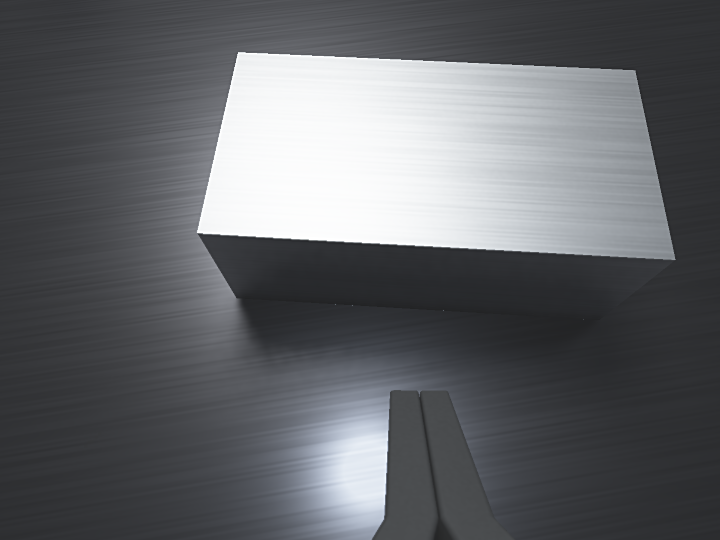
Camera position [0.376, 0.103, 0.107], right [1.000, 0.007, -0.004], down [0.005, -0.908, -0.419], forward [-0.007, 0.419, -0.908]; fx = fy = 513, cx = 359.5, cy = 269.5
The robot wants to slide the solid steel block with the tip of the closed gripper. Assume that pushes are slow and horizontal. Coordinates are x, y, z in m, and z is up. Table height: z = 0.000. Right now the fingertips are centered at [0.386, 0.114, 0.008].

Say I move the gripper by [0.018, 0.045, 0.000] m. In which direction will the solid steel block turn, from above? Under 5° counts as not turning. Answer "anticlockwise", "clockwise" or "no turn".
anticlockwise

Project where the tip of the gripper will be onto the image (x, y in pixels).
[490, 224]

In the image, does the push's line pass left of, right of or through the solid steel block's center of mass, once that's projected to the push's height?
Right of it

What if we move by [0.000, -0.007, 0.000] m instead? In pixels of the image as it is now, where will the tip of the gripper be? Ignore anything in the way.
[418, 476]

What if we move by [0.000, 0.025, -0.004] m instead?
[410, 317]

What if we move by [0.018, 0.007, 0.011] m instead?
[525, 386]
